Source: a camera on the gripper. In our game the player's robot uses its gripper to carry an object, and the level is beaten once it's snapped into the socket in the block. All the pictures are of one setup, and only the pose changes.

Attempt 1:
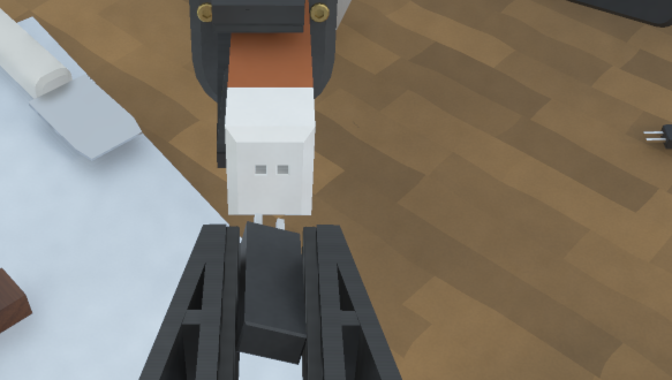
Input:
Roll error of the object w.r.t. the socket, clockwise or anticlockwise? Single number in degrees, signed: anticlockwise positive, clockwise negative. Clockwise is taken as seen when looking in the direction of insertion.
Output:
-15.1

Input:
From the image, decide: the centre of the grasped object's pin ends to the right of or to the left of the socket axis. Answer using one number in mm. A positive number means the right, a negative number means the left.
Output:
-0.4

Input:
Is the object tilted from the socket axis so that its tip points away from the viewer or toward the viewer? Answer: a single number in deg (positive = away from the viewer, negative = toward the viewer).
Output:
16.4

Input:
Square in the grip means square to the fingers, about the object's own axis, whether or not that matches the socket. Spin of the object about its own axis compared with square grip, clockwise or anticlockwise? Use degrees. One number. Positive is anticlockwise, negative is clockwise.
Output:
-15.0

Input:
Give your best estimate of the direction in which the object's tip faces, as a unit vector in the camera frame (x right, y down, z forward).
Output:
[0.00, -0.44, 0.90]

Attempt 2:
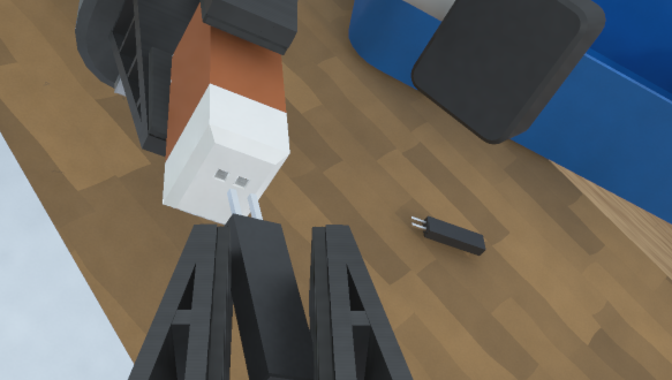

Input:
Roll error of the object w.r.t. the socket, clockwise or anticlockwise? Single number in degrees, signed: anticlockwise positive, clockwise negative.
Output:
-1.4

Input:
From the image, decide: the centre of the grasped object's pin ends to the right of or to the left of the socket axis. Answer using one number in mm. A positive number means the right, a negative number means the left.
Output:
1.5

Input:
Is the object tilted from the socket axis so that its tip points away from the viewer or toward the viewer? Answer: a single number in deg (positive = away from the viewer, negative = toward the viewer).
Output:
-4.7

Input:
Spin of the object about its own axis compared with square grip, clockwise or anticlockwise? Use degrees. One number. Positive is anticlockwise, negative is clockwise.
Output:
-29.1

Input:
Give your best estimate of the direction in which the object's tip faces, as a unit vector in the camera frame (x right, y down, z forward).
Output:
[-0.18, -0.74, 0.65]

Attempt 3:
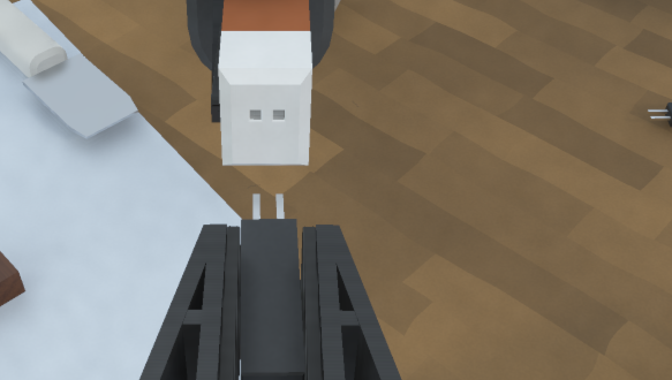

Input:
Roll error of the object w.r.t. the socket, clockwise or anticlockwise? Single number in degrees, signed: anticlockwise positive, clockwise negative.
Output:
0.0

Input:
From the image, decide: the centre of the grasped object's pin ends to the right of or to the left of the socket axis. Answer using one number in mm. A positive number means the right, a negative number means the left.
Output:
0.3

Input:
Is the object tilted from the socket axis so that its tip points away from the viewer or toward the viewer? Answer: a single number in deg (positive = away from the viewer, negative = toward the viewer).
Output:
-2.5

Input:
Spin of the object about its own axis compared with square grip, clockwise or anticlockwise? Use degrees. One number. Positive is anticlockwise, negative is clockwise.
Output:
0.0

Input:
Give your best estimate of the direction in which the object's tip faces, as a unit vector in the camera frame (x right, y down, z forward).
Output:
[-0.01, -0.71, 0.71]
